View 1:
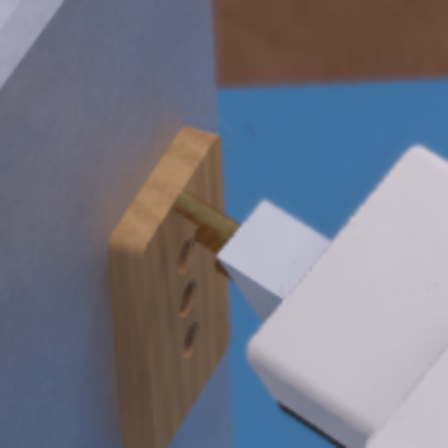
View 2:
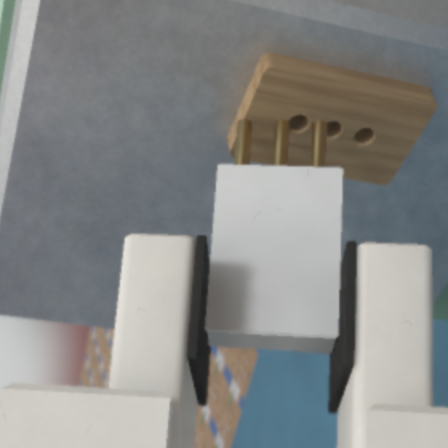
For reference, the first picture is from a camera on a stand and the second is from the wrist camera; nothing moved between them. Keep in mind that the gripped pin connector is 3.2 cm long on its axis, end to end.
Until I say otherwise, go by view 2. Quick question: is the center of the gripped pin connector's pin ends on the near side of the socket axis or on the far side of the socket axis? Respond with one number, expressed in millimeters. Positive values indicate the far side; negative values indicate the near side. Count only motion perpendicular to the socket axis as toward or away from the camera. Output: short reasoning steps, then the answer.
View 2: tip at (282, 123), socket at (332, 130)
View 1: tip at (202, 231), socket at (188, 298)
Let g be the gap along the axis, d the offset away from view 2's camera, and s the offset to the right in view 2
s ≈ -6.3 mm
In view 2 it looks -3.0 mm out along the axis: 0.66 g + 0.75 d + 0.03 s = -3.0
In view 1 it looks -0.5 mm out along the axis: 0.95 g - 0.04 d + 0.32 s = -0.5
Solving: g = 1.4 mm, d = -5.0 mm
Answer: -5.0
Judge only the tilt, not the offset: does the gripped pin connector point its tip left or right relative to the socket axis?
right
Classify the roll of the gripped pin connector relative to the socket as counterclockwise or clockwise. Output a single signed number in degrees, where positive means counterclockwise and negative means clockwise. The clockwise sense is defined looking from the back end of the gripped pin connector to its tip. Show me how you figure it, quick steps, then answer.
Across its tip, its midline runs from (238, 122) to (326, 124)
Matched to the socket, that would run from (240, 113) to (322, 133)
So it's rolled about 21° counterclockwise
Answer: 21
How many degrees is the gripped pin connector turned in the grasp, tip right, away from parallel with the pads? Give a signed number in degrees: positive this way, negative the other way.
0
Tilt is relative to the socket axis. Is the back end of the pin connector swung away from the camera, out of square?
Yes
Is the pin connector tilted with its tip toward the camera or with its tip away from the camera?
It's tilted 16° with its tip toward the camera.
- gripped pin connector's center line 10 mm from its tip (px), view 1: (287, 285)
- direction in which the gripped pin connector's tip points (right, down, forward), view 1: [-0.71, -0.35, 0.61]
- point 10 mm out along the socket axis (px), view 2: (345, 178)
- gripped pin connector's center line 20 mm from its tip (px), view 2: (275, 257)
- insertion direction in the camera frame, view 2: [-0.08, -0.79, 0.60]
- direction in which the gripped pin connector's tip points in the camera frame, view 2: [0.08, -0.95, 0.31]
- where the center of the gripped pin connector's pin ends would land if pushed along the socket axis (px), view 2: (280, 116)
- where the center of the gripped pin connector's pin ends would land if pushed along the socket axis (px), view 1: (187, 227)
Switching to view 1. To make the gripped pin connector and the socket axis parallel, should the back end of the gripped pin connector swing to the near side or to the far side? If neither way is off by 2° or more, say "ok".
far side
